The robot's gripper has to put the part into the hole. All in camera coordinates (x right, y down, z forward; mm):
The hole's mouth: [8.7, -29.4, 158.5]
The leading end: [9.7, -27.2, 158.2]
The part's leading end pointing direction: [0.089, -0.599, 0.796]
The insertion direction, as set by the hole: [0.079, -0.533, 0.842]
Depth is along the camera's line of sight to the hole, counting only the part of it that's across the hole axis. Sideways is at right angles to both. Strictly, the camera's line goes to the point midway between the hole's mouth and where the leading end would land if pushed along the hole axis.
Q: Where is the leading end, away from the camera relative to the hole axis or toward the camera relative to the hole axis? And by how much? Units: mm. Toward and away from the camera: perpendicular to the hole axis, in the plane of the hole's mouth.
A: away, 1.6 mm
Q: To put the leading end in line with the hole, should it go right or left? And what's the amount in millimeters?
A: left, 1.2 mm
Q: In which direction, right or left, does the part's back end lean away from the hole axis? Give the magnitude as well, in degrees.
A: 0 degrees
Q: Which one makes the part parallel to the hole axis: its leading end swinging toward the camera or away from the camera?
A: away
